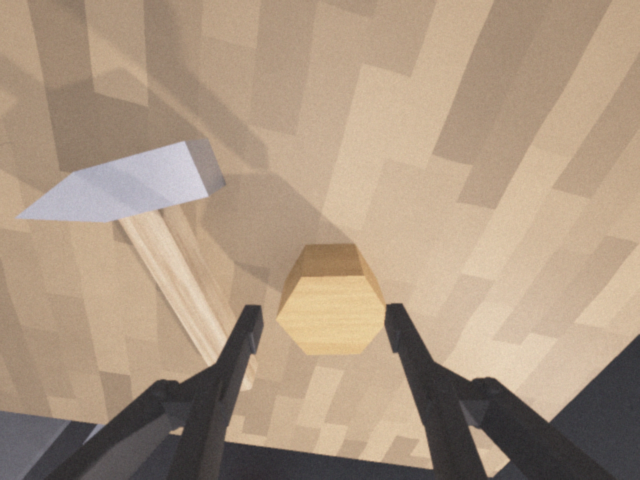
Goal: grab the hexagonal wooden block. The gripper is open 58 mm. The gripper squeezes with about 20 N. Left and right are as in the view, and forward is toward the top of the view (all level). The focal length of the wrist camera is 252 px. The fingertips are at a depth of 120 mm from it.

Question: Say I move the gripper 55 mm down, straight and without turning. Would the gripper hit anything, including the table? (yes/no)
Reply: yes

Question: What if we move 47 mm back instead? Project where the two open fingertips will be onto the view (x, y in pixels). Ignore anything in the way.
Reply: (271, 381) and (375, 380)

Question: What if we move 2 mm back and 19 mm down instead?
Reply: (270, 294) and (376, 293)

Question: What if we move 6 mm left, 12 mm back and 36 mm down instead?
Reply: (267, 290) and (359, 289)

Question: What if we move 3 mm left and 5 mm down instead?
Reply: (259, 308) and (376, 307)

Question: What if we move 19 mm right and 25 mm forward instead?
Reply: (300, 270) and (433, 268)
